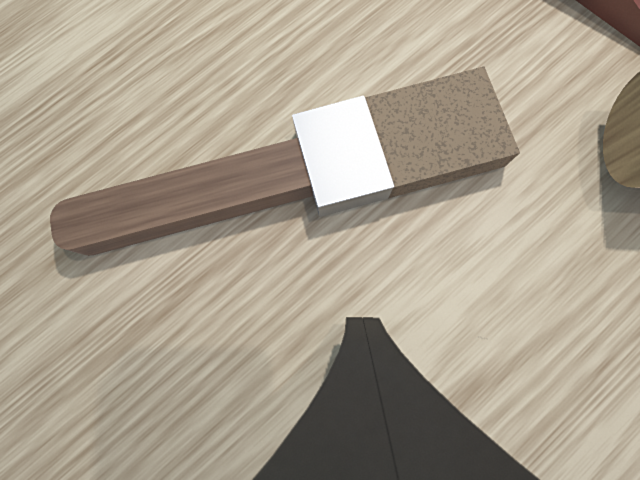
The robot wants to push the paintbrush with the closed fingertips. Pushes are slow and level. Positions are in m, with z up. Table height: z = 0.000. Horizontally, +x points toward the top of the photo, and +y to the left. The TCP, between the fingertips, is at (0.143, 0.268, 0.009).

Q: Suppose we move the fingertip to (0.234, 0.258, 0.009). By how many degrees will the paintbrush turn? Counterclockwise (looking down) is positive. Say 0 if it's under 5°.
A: 29

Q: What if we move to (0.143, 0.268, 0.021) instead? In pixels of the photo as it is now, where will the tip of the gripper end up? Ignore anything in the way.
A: (364, 336)
